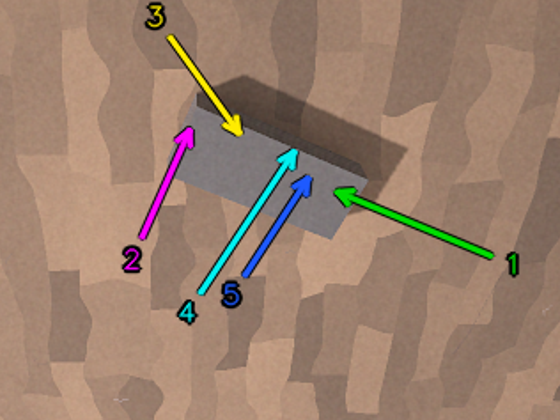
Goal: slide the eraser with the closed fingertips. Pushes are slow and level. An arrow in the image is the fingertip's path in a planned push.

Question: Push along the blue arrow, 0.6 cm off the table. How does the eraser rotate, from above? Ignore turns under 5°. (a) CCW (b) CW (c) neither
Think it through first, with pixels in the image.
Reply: The push goes from (245, 275) to (307, 178).
In the image, it goes mostly up.
The center of mass is at (266, 169).
The push's line passes right of the center of mass.
Pushing up, right of the center of mass, turns it counterclockwise.
Answer: a
